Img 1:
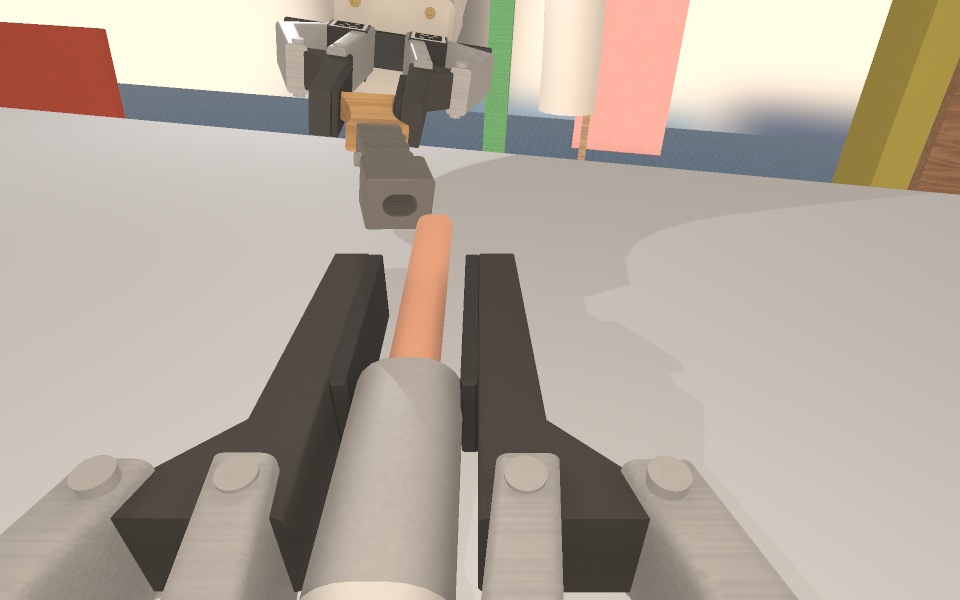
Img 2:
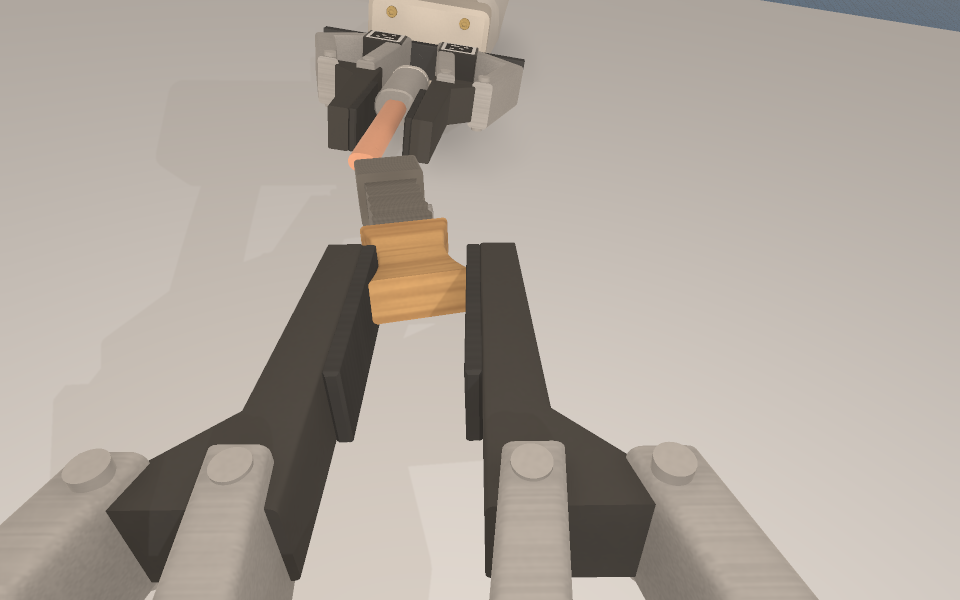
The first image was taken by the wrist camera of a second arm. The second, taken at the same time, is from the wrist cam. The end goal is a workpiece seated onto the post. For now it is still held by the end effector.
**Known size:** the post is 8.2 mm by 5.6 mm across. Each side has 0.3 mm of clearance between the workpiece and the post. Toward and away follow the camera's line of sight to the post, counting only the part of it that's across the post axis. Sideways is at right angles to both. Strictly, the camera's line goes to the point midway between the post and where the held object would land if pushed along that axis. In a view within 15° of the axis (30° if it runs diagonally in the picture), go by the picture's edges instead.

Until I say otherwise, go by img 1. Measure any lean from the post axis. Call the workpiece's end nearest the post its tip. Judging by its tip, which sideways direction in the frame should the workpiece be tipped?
Left
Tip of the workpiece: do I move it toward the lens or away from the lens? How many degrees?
Toward the lens, 2°
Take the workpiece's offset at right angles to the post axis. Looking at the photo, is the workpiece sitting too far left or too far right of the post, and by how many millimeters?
Too far left, 9 mm
